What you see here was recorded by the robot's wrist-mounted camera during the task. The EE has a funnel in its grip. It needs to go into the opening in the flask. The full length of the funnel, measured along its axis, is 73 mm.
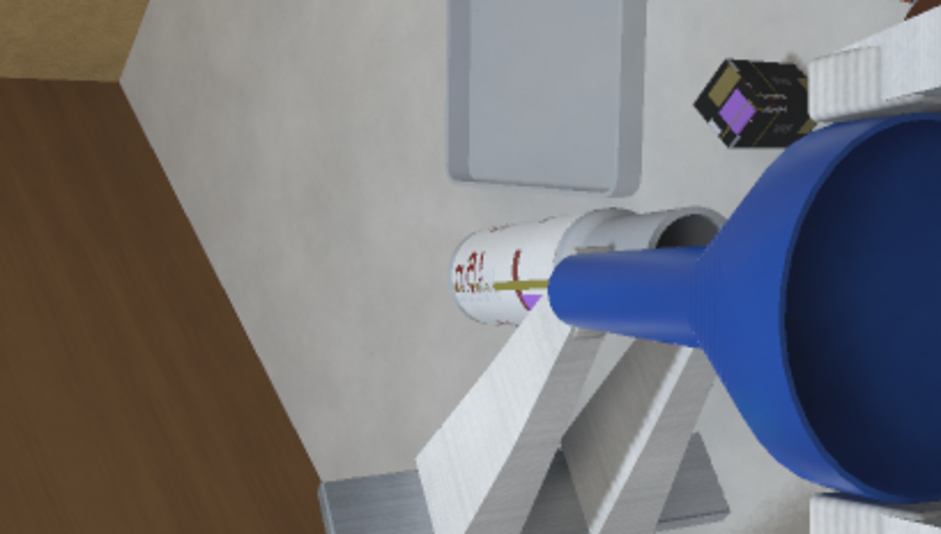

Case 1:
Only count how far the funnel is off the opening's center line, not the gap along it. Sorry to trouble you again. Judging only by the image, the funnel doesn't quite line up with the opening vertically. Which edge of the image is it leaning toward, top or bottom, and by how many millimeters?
Bottom, 3.5 mm
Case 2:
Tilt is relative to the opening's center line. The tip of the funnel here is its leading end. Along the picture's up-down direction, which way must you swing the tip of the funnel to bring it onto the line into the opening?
Downward
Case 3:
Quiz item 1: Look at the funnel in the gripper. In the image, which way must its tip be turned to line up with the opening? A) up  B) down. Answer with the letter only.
B
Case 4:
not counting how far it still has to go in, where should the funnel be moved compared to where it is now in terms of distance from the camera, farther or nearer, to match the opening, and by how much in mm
farther, 22.1 mm
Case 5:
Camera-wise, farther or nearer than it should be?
Nearer
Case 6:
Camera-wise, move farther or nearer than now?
Farther
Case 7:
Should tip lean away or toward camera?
away
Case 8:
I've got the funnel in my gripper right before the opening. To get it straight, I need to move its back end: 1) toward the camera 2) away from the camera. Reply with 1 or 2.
1
